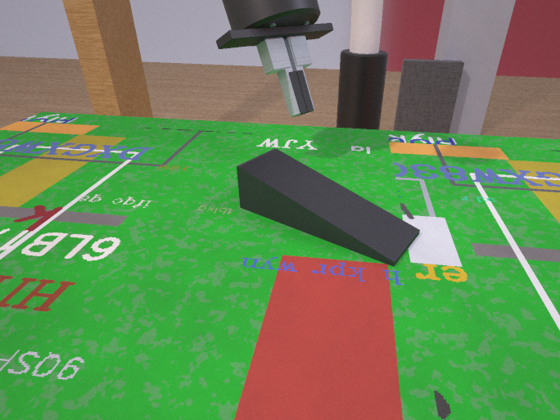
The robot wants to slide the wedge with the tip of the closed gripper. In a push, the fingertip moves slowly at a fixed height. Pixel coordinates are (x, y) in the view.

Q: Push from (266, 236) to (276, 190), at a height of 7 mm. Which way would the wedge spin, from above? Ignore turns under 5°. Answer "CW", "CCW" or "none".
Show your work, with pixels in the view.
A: In the view, it goes mostly up.
The center of mass is at (306, 199).
The push's line passes left of the center of mass.
Pushing up, left of the center of mass, turns it clockwise.
Answer: CW
